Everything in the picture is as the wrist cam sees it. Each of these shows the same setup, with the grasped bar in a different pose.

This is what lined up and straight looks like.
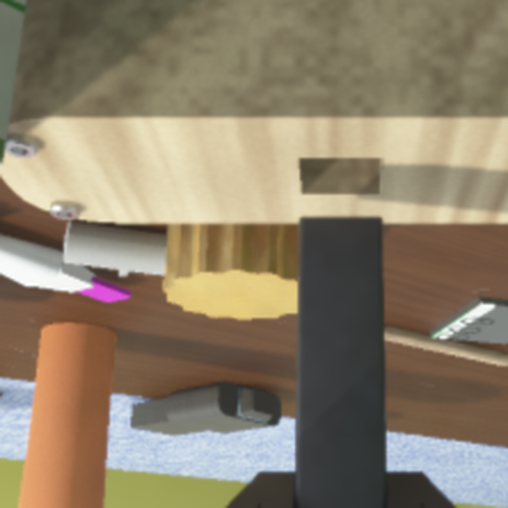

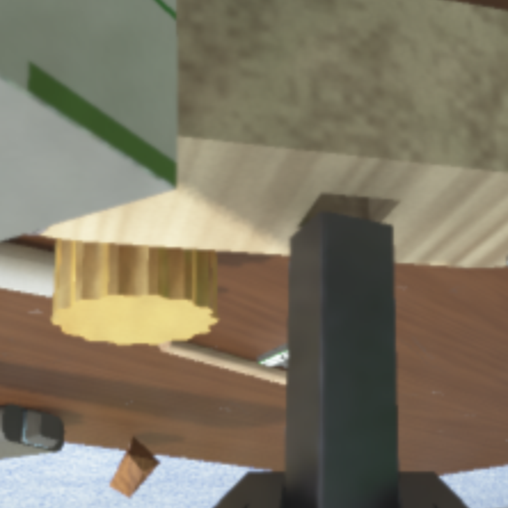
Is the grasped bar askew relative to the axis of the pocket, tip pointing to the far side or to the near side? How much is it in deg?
0 deg

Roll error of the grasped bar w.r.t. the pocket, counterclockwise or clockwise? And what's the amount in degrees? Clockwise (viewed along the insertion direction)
8 deg clockwise
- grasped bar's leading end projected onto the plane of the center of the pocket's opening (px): (339, 211)
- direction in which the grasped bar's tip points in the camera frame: [0.00, -0.94, 0.33]

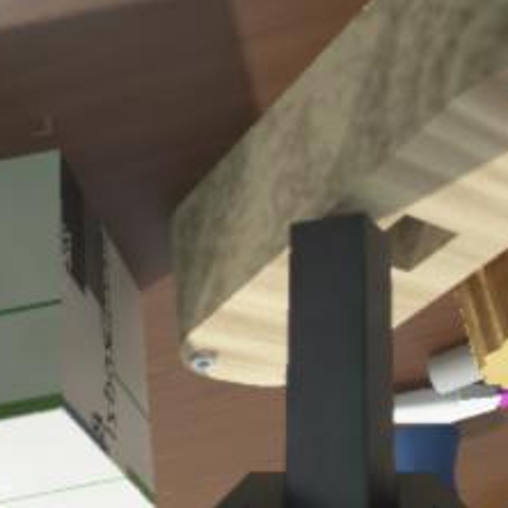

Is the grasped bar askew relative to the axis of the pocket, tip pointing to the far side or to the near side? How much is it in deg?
10 deg to the near side

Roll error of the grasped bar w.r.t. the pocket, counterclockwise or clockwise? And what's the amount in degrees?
27 deg clockwise
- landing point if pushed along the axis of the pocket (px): (337, 215)
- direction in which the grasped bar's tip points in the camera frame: [0.00, -0.94, 0.33]
